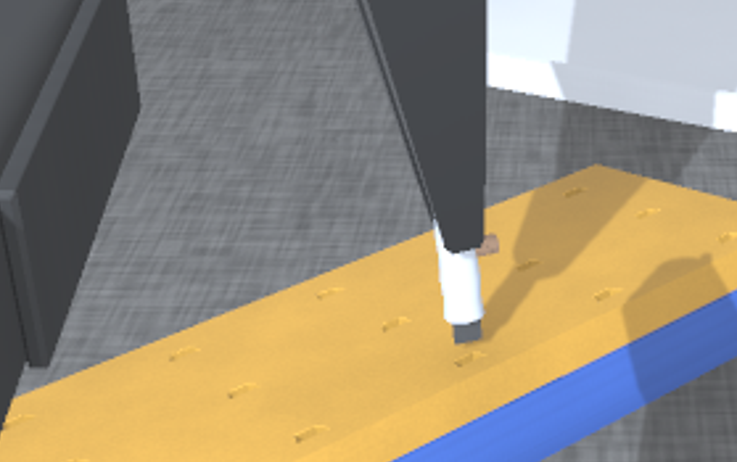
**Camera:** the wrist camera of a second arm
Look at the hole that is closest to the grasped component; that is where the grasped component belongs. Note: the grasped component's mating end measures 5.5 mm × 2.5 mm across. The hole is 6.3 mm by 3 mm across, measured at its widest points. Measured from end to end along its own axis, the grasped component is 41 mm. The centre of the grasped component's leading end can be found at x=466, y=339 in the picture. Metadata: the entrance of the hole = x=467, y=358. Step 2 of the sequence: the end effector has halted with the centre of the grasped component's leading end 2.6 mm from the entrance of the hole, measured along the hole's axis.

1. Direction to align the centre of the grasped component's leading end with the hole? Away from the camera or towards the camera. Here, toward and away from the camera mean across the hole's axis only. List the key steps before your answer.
Tip at x=466, y=339, hole at x=467, y=358
Gap along the axis ≈ 2.6 mm
Pushed straight in, it lands at x=468, y=351
Its miss has a component of 6.7 px away from the camera
Scale that way ≈ 2.27 px/mm
Offset = 6.7 / 2.27 = 3.0 mm
=> towards

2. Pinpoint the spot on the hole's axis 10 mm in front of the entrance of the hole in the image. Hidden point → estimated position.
x=459, y=309

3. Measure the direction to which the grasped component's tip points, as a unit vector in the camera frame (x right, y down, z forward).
[0.08, 0.95, 0.30]

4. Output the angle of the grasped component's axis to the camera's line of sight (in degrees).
61°

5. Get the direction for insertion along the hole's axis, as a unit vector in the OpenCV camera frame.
[0.15, 0.96, 0.23]

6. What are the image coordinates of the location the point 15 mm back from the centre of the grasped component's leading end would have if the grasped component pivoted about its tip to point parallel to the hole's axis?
x=454, y=266

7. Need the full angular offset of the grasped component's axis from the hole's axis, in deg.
6°
